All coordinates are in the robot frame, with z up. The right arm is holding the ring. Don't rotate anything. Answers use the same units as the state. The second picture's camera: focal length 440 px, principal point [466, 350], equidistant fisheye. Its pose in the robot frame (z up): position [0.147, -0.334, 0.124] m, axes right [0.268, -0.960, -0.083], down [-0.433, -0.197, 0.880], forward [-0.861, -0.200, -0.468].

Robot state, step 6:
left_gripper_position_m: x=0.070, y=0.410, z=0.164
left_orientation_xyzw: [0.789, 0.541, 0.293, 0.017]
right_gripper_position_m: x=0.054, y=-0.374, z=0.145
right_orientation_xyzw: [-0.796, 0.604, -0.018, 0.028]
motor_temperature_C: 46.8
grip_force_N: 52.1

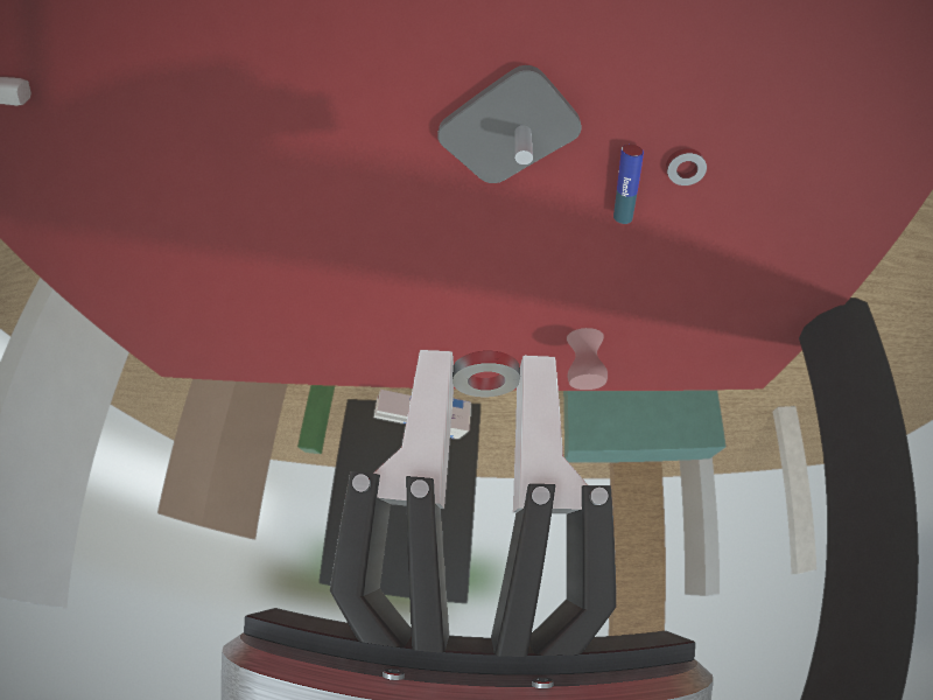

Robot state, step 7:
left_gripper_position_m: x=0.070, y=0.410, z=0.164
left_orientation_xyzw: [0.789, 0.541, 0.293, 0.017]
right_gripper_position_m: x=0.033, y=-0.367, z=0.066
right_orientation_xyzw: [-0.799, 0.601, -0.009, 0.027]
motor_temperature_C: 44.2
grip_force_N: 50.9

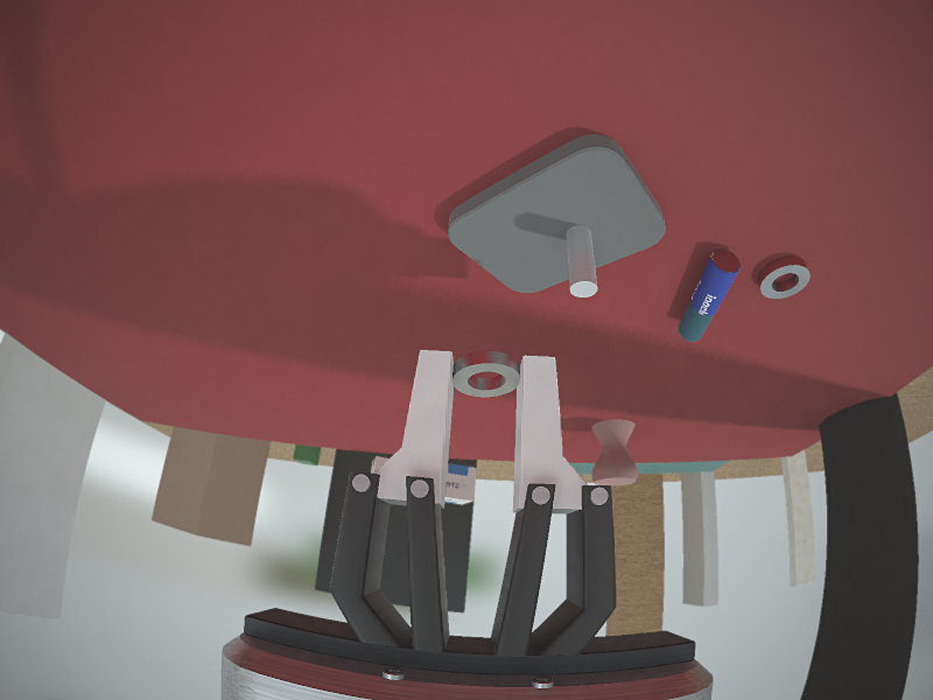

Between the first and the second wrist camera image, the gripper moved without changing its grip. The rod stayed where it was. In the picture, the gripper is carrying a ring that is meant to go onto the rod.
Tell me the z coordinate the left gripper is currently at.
0.164
